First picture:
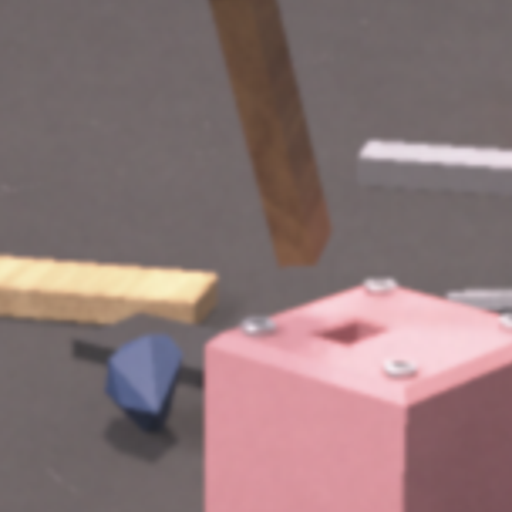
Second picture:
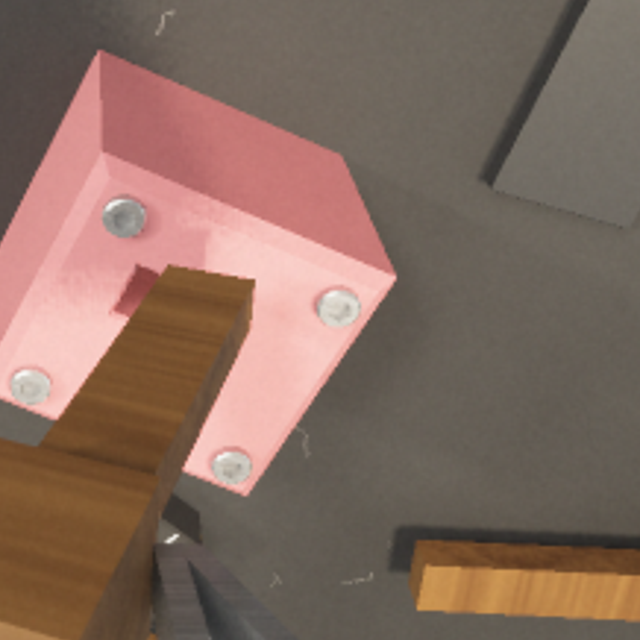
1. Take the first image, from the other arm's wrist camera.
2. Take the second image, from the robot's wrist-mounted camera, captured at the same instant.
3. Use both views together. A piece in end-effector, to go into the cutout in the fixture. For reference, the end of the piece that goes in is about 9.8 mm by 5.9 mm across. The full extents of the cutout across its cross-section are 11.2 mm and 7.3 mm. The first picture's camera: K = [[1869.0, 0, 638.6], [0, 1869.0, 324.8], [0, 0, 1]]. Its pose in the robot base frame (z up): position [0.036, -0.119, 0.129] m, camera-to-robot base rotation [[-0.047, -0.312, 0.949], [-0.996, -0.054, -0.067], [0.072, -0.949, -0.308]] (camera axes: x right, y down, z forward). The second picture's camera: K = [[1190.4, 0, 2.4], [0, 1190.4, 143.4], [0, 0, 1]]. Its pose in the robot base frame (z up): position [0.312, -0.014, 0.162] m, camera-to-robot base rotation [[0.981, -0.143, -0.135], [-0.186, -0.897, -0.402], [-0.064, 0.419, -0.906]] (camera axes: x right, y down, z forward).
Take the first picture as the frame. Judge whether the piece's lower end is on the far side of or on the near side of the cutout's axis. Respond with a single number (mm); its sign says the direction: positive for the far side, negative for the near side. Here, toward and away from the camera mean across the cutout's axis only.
5.9

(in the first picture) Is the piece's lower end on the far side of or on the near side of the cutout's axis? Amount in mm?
Far side, 5.9 mm

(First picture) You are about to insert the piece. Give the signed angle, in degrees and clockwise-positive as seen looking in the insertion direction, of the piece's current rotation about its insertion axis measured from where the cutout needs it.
-24°

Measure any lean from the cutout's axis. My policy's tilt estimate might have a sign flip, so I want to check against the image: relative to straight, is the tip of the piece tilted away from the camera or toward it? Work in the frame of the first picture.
The tip is tilted away from the camera.

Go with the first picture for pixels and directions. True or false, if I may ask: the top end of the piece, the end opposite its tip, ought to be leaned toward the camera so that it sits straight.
False

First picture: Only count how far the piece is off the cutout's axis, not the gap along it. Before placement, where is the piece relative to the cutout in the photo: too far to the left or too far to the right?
It's too far to the left.

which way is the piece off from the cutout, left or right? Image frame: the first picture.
left

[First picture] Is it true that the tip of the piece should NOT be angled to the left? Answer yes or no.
no

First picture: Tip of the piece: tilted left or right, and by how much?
Right by 12°
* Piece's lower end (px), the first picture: (305, 248)
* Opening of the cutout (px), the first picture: (352, 330)
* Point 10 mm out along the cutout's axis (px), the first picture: (354, 268)
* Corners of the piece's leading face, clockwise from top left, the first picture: (296, 231), (332, 231), (315, 266), (278, 267)
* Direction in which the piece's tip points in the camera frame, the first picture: [0.11, 0.81, 0.58]
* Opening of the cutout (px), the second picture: (166, 307)
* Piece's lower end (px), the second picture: (209, 296)
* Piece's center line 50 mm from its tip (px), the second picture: (57, 552)
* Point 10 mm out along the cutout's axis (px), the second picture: (172, 354)
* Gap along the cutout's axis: 11.1 mm
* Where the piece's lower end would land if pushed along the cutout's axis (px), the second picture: (200, 246)
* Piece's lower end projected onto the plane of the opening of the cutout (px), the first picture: (304, 317)

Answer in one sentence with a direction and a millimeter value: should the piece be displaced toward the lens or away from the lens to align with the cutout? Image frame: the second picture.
It should be displaced 7.9 mm away from the lens.

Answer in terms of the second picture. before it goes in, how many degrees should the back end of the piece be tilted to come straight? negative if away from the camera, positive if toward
-11°

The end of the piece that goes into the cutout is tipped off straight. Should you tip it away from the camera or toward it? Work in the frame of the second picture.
toward
